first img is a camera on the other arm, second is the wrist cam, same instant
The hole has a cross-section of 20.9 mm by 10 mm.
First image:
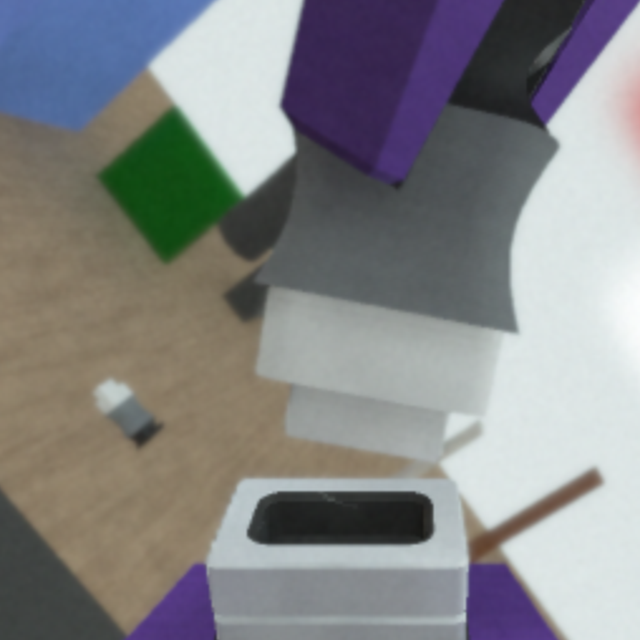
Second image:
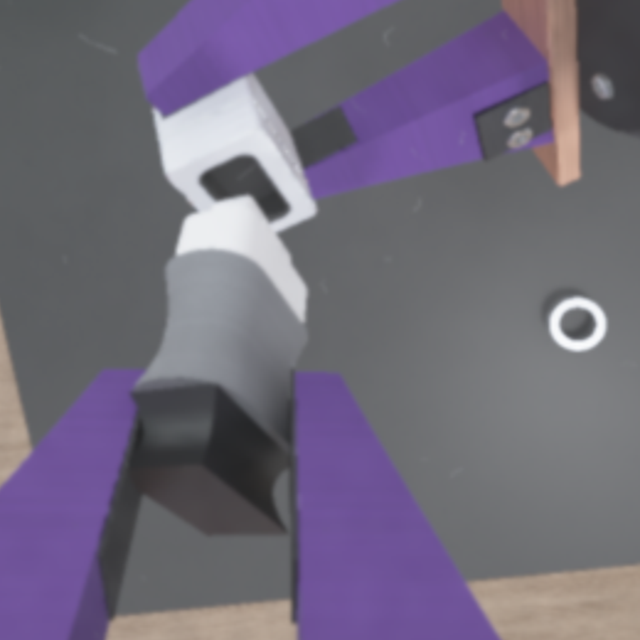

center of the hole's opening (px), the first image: (342, 516)
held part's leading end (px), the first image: (362, 443)
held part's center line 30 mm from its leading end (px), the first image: (410, 186)
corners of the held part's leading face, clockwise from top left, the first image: (293, 425), (431, 450), (437, 463), (285, 435)
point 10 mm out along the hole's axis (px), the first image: (339, 446)
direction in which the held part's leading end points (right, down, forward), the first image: [-0.19, 0.97, 0.14]
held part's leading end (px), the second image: (253, 231)
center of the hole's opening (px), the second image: (247, 195)
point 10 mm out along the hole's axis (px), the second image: (258, 236)
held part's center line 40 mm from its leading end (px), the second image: (214, 450)
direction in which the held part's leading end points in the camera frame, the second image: [0.11, -0.75, 0.65]
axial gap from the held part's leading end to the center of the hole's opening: 10.4 mm
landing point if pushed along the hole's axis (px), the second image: (241, 187)
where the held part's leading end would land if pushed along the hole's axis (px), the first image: (364, 517)
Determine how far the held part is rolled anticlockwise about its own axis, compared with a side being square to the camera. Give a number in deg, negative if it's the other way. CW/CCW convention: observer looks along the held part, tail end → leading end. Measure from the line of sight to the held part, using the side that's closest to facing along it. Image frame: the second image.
32.2
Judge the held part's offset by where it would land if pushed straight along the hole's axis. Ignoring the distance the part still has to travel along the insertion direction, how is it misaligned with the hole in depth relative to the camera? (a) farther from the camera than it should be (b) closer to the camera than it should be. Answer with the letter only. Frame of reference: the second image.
b
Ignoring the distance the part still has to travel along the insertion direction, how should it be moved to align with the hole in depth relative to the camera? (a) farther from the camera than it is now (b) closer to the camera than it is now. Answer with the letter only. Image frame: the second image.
a
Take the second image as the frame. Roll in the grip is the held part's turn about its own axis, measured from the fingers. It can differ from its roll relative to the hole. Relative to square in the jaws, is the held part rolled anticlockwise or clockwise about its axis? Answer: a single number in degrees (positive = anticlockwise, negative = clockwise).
24.8
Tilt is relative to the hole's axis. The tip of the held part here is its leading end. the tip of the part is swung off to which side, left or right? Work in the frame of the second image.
right
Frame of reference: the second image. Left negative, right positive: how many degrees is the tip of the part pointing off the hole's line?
19.4°
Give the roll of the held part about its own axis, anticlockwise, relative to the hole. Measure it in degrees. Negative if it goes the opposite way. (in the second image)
1.3
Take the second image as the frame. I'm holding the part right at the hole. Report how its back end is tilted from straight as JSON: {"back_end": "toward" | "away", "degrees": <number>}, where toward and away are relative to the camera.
{"back_end": "toward", "degrees": 6.5}
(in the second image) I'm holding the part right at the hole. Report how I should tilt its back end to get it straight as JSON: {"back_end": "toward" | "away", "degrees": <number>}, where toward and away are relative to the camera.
{"back_end": "away", "degrees": 6.5}
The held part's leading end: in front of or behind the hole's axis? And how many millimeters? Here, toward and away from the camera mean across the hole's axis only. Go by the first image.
in front, 0.4 mm
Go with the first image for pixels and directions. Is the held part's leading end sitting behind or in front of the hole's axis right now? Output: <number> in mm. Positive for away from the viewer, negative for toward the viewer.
-0.4
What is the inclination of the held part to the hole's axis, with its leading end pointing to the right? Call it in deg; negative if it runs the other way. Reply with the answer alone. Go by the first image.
-12.5
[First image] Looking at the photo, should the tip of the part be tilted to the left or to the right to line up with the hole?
To the right.
